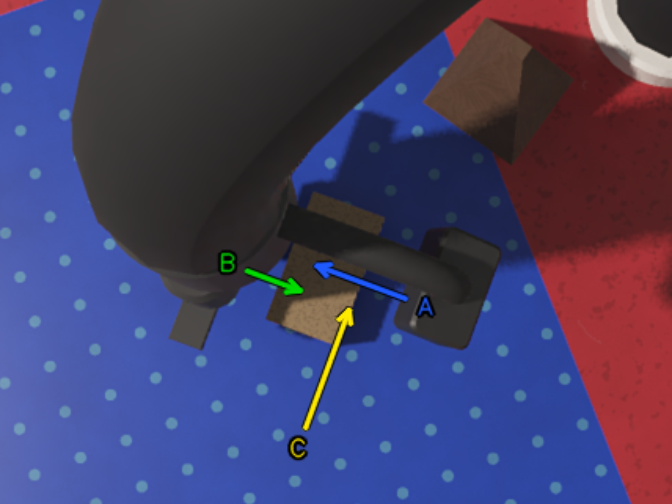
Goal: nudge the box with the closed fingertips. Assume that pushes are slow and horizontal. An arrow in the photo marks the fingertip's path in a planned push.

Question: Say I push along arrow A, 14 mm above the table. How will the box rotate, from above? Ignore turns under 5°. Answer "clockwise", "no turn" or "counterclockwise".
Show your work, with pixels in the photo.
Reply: The push goes from [405, 298] to [316, 265].
In the photo, it goes mostly left.
The center of mass is at [325, 269].
The push's line passes through the center of mass.
Pushing left, through the center of mass, slides it with almost no turn.
Answer: no turn
